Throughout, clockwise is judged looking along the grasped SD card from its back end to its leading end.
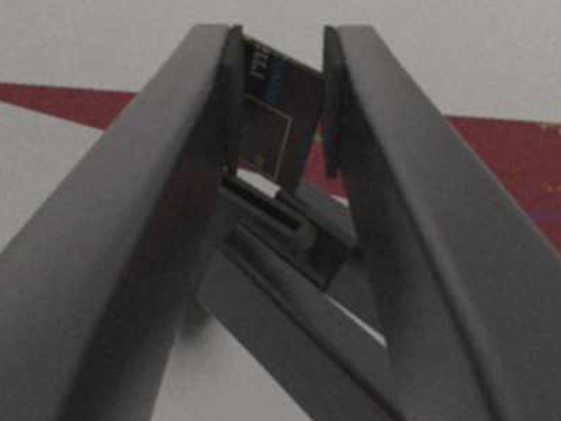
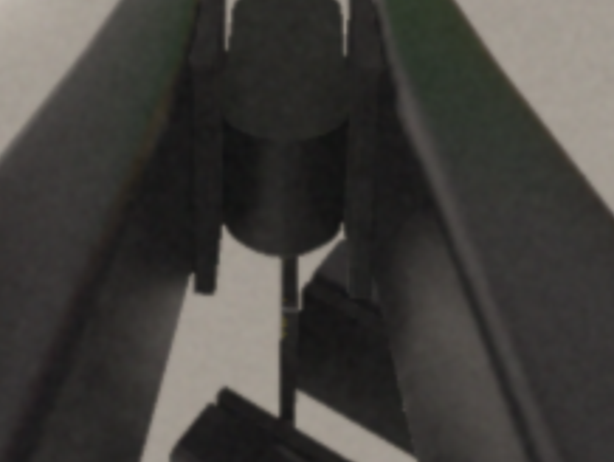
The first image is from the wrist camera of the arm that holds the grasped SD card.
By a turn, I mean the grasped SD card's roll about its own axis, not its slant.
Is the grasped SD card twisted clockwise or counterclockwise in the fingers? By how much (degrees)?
33 deg clockwise
